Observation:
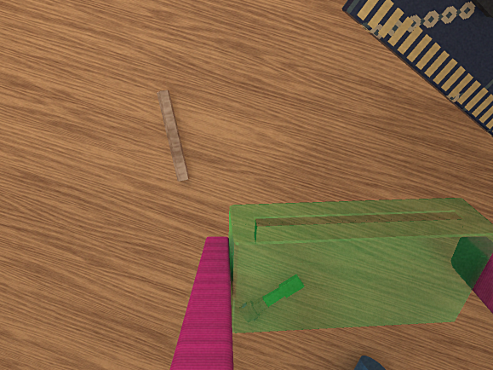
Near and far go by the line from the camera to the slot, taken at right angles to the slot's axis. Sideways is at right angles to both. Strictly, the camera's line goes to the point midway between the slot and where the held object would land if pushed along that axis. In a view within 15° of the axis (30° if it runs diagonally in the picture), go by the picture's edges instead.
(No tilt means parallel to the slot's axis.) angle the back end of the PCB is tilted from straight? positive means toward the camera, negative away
-22°
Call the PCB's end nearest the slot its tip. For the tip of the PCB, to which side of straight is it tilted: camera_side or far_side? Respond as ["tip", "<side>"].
["tip", "camera_side"]
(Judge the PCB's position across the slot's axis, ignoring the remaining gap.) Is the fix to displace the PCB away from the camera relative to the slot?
Yes
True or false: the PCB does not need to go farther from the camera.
False
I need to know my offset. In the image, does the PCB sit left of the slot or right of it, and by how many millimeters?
Right of it, 10.1 mm
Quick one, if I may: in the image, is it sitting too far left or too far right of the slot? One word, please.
right
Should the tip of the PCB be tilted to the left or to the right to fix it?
The tip should be tilted to the right.
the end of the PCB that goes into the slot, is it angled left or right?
left
